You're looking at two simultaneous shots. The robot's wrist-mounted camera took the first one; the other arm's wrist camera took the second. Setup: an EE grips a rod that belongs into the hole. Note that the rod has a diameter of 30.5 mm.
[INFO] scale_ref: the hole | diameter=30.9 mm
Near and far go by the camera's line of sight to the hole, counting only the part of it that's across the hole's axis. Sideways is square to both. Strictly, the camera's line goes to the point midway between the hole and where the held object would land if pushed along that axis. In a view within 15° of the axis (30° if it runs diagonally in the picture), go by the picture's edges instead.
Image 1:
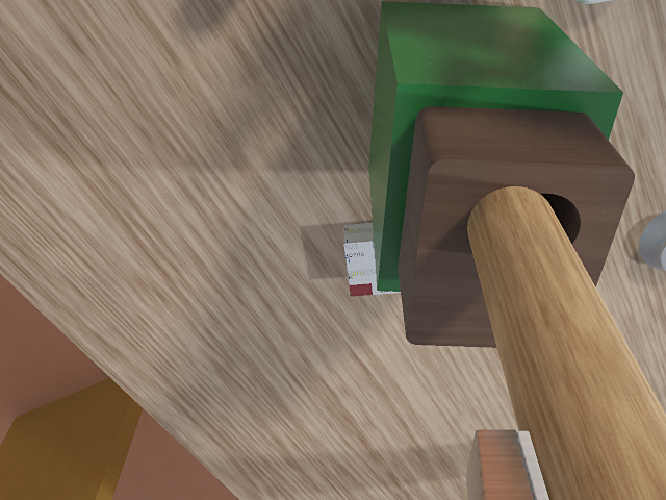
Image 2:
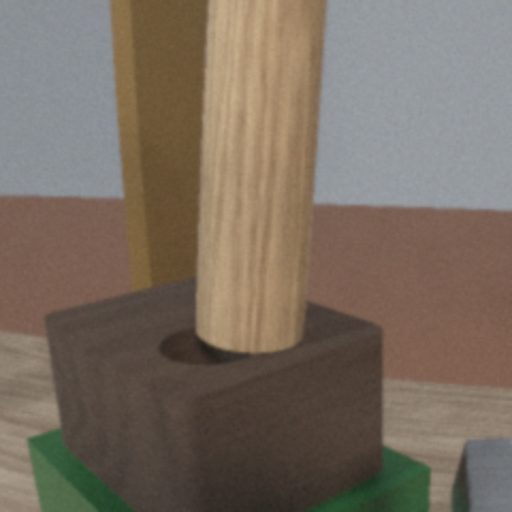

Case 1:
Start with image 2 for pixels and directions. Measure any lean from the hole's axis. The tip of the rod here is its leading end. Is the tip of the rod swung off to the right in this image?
No.

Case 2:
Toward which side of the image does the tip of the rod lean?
Left

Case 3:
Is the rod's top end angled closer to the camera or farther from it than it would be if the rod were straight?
It's angled closer to the camera.

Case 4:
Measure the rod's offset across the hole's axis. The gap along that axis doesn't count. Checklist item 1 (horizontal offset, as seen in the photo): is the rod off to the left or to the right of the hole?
Right

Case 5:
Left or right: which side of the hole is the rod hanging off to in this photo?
right

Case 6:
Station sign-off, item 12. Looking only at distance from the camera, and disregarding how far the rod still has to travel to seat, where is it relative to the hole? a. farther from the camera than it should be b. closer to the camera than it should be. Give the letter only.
a
